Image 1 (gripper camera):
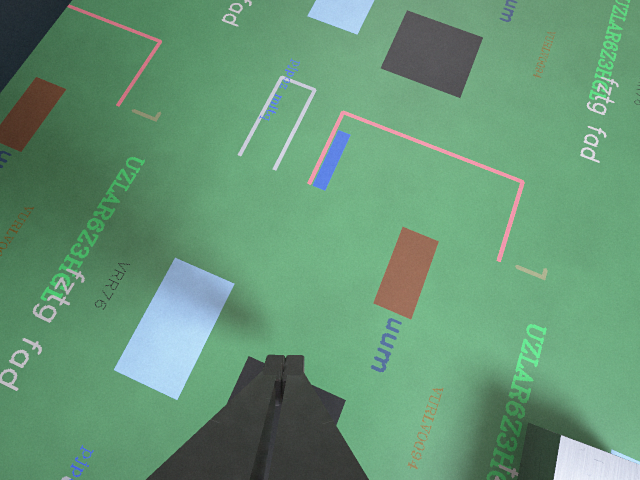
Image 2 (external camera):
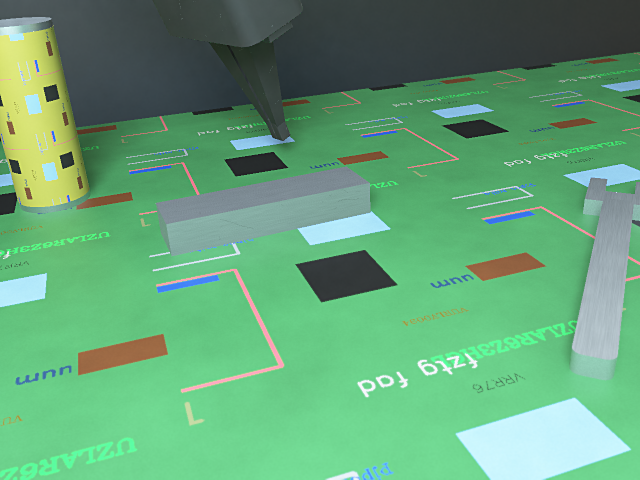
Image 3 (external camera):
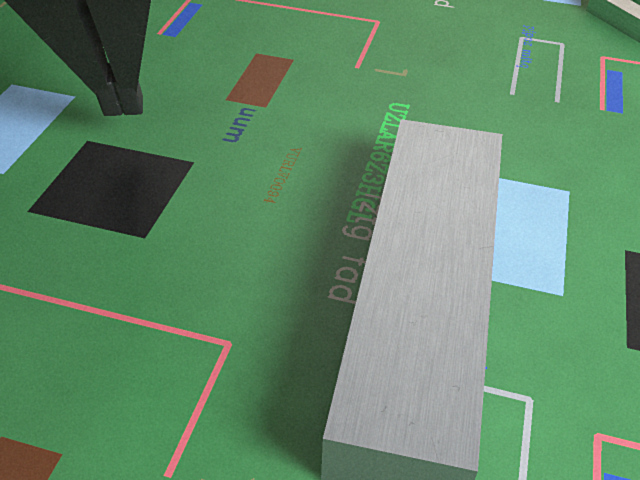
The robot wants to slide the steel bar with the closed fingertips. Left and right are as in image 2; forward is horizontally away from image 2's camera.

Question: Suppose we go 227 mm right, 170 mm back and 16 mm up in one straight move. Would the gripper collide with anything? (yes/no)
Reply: no
